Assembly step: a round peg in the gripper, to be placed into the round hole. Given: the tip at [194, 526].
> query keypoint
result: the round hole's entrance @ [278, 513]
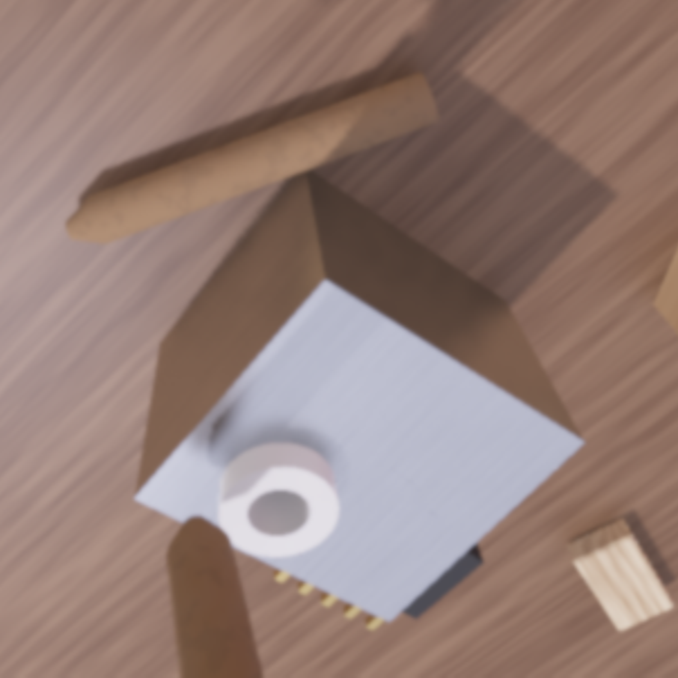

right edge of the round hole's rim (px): [310, 512]
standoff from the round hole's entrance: 3.4 mm
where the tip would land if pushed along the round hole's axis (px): [195, 509]

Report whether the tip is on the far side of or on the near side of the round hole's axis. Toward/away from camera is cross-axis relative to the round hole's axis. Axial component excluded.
near side

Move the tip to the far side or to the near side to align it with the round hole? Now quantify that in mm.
1.4 mm to the far side

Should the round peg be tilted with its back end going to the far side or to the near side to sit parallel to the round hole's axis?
far side

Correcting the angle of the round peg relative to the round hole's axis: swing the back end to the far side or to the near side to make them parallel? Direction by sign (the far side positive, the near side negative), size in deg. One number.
11.6
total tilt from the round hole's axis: 15.4°
